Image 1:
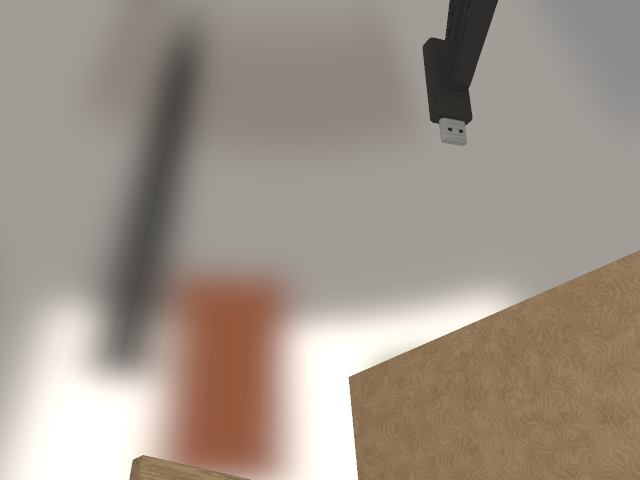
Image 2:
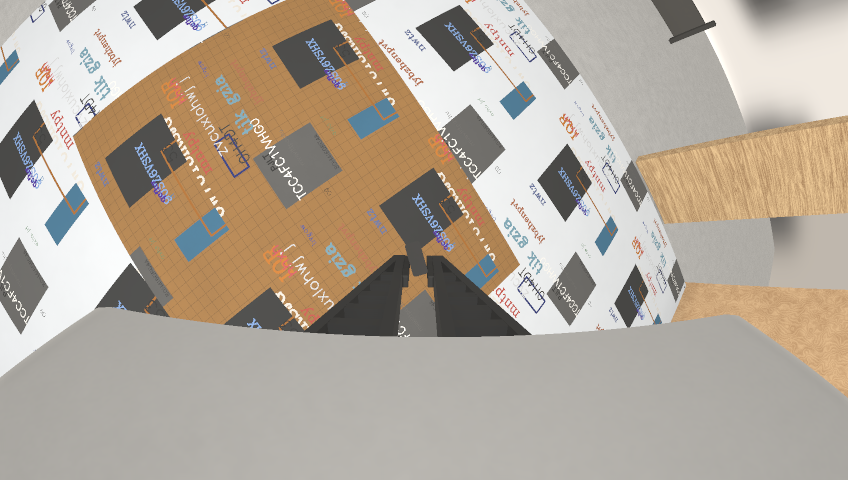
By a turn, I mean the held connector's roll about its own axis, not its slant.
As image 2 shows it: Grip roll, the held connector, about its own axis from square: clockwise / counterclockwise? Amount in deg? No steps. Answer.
counterclockwise, 17 degrees
